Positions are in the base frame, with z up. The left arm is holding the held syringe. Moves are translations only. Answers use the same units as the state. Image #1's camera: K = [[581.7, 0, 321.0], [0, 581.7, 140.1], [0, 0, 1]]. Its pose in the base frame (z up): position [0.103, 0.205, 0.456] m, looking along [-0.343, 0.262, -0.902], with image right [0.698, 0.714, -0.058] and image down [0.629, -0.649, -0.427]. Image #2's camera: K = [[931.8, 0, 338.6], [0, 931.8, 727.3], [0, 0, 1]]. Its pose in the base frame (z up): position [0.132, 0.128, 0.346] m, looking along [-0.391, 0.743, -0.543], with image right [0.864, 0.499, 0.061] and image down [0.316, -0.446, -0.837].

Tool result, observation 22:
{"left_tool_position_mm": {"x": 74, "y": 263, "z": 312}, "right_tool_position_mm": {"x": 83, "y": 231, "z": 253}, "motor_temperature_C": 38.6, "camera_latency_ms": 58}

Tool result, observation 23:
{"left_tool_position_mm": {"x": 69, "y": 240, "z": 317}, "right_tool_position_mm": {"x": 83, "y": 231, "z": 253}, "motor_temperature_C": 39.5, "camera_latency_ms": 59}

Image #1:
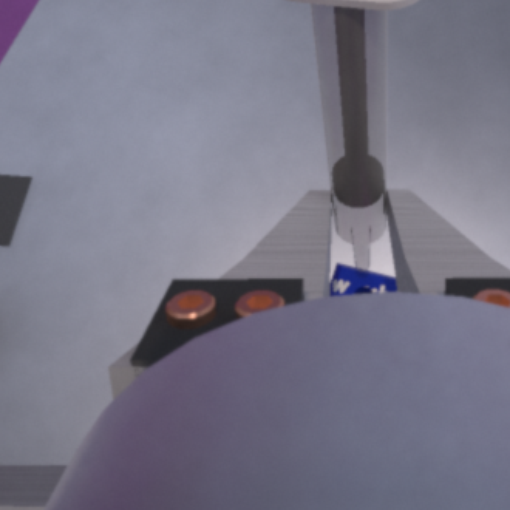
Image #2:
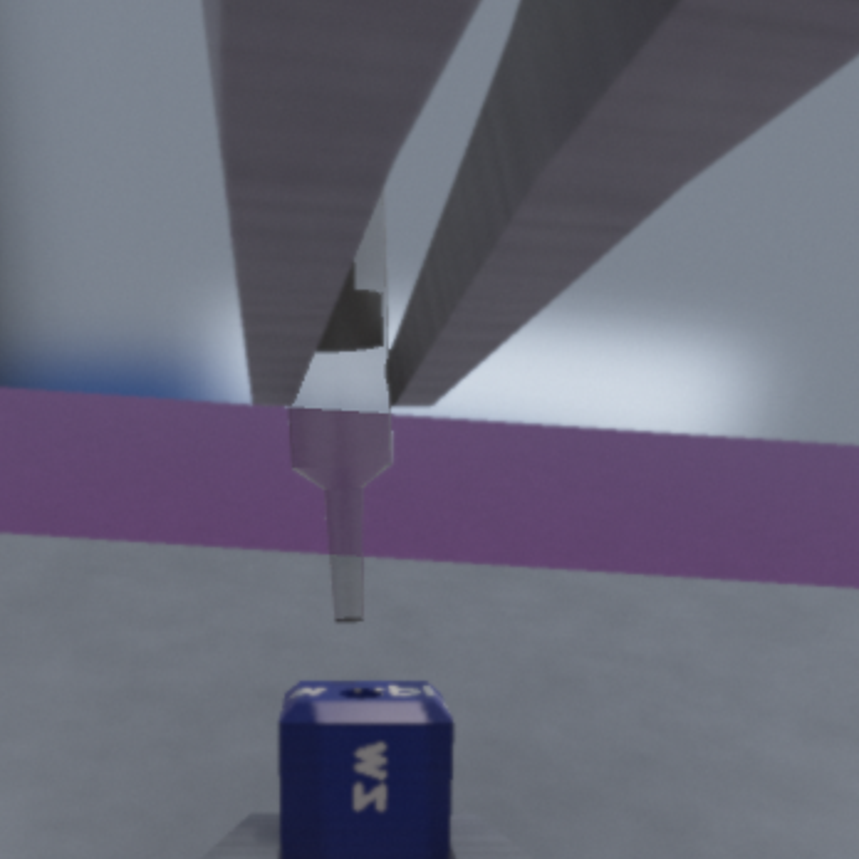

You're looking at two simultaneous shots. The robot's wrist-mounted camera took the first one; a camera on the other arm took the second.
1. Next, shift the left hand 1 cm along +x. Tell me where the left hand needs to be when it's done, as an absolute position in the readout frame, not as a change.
{"x": 79, "y": 240, "z": 317}
